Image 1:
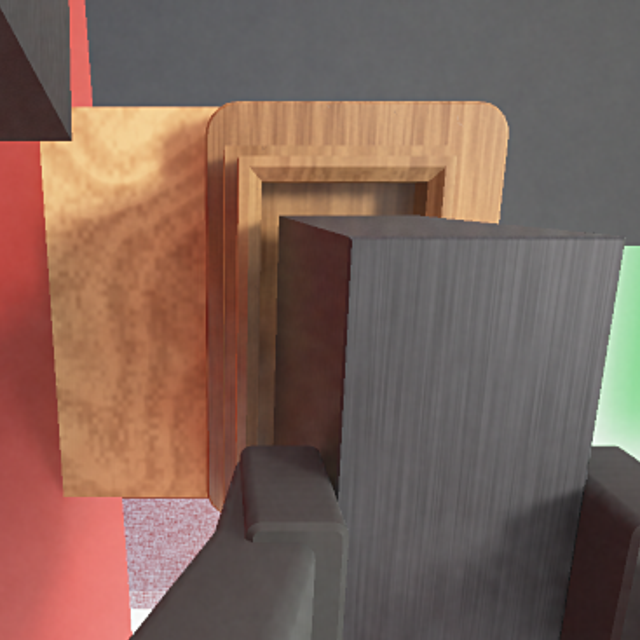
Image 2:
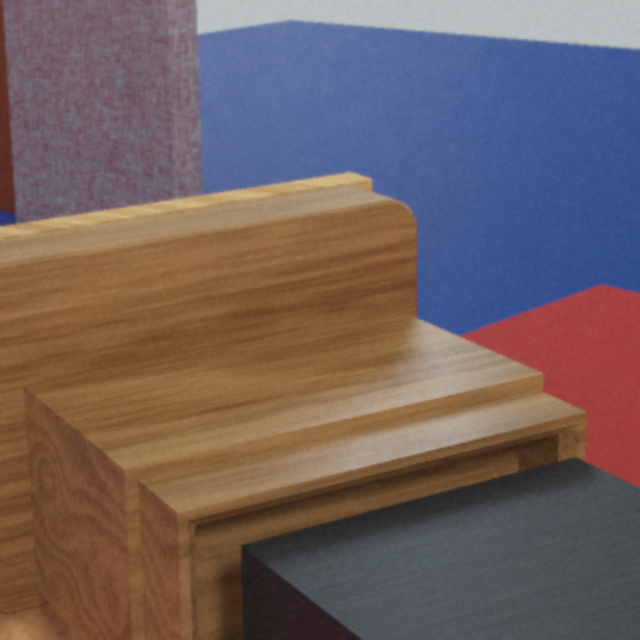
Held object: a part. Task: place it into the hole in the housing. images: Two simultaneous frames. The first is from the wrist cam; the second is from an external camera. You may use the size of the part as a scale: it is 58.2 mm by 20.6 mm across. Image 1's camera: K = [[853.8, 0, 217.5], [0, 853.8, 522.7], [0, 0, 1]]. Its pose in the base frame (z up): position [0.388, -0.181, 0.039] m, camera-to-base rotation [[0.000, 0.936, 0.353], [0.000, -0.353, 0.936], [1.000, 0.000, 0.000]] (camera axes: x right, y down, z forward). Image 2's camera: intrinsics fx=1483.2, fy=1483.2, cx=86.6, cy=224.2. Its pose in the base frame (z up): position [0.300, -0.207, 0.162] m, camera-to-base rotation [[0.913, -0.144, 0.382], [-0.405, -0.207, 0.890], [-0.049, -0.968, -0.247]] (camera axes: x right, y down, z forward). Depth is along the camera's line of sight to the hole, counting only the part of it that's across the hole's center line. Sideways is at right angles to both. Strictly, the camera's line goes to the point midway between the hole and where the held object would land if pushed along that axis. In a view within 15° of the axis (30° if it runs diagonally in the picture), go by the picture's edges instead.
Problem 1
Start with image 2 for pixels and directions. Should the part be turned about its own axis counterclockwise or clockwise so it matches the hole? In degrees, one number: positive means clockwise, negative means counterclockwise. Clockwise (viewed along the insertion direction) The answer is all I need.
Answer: 0
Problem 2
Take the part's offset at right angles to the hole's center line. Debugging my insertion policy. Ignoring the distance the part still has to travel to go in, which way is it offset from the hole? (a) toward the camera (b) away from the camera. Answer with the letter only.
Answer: b
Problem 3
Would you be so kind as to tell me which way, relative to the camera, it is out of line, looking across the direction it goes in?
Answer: Away from the camera
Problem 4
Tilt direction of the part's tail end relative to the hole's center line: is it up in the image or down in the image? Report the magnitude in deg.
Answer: Up, 1°
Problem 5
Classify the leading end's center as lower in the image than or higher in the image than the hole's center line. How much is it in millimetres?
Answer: Higher, 2 mm
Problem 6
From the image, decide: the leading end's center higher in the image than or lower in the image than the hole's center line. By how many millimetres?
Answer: Higher, 2 mm
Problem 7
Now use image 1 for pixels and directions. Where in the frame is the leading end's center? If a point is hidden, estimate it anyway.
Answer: [337, 405]
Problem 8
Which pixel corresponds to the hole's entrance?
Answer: [336, 388]
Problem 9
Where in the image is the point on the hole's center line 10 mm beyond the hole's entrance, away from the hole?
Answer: [345, 402]
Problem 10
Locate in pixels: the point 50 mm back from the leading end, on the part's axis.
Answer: [402, 512]
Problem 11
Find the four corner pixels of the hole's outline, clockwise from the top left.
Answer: [262, 181], [431, 181], [399, 565], [255, 565]
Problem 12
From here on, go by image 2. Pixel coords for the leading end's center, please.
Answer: [415, 563]
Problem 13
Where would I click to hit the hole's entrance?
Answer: [395, 562]
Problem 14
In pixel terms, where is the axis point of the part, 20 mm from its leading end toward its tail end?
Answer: [507, 623]
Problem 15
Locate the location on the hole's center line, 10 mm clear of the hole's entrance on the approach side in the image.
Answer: [437, 591]
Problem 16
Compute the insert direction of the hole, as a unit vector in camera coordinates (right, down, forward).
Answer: [-0.41, -0.21, 0.89]
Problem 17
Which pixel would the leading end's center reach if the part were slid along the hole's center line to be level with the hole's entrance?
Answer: [408, 558]
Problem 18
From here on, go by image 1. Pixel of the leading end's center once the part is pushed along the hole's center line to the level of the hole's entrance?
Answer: [336, 403]
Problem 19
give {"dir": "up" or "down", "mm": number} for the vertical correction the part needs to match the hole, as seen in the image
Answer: {"dir": "up", "mm": 2}
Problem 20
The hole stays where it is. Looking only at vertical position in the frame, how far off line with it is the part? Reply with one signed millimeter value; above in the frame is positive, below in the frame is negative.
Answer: -2 mm
